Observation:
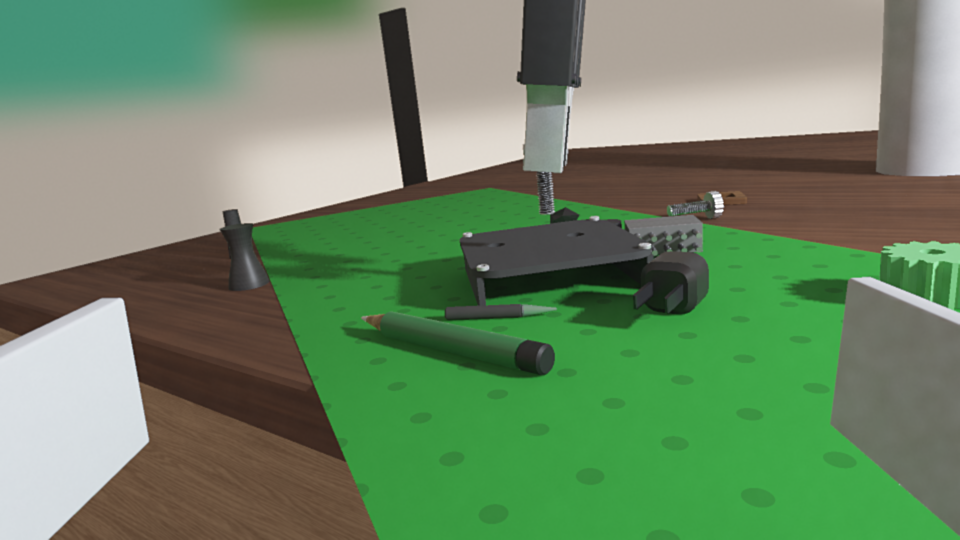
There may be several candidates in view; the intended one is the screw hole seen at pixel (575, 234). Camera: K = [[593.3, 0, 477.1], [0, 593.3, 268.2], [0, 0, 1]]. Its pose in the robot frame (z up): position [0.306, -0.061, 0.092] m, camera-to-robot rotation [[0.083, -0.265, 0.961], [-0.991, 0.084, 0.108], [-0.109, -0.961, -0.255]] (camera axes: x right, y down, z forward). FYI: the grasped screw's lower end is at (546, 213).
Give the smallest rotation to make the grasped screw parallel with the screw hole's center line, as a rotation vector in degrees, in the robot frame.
[0, 0, 0]

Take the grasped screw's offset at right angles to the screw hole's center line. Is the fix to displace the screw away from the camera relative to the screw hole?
Yes

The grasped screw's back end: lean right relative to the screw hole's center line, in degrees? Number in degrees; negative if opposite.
0

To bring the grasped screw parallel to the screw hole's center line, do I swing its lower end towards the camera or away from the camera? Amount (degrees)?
0°

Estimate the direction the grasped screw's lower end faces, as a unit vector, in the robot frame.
[0.00, 0.01, -1.00]

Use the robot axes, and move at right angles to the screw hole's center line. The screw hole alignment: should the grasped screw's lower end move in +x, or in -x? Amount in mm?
Unclear from this view: probably between 16.0 mm +x and 27.0 mm +x. A closer look or another angle would help.

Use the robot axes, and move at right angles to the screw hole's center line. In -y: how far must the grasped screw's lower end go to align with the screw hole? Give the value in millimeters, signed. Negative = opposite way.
15.1

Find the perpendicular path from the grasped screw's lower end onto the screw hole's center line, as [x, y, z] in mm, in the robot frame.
[25.4, -15.1, 0.0]
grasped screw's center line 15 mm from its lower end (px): (544, 183)
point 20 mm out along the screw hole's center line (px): (573, 198)
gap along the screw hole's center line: 17.9 mm
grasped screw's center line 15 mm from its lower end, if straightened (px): (544, 183)
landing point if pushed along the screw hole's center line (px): (549, 247)
